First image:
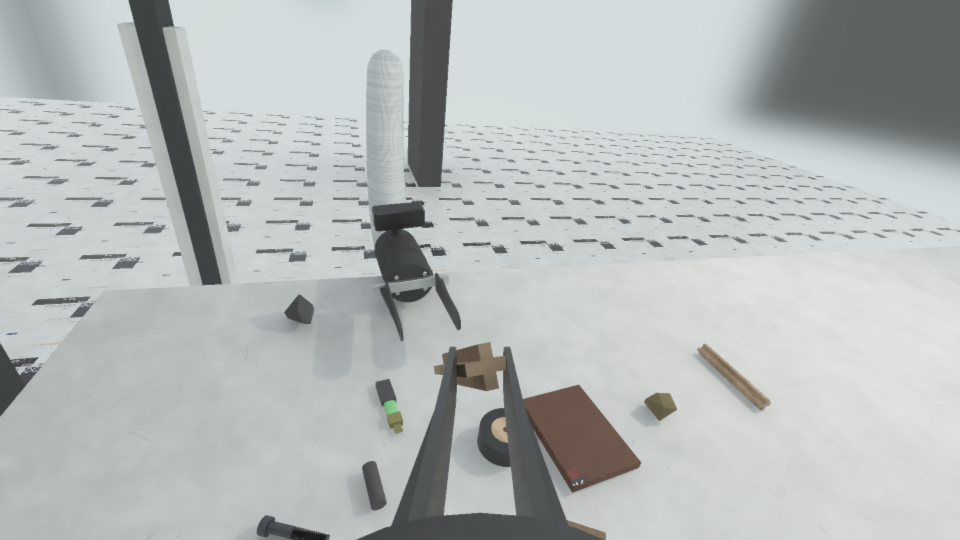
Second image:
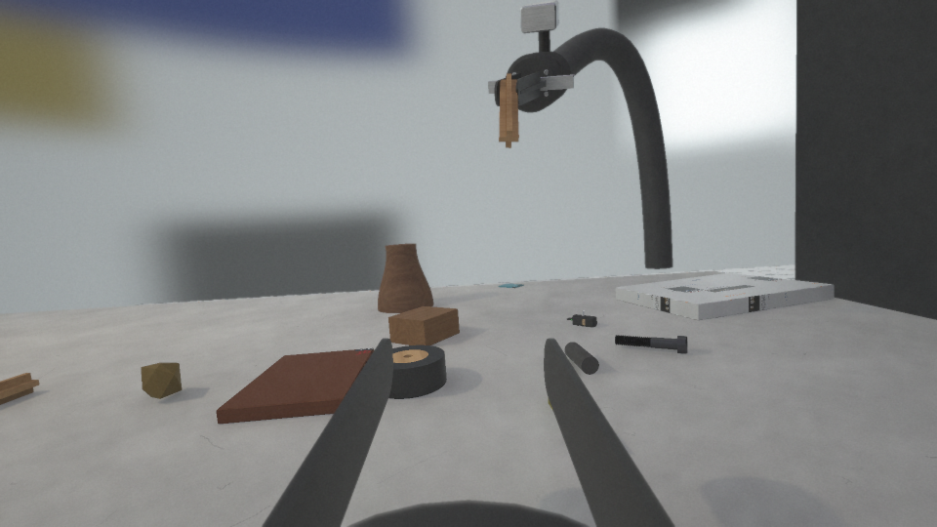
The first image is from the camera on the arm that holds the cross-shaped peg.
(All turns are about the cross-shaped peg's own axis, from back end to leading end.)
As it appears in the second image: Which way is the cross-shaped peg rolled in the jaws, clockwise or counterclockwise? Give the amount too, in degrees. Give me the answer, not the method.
11° clockwise
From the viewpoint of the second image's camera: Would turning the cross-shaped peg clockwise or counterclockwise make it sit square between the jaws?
counterclockwise
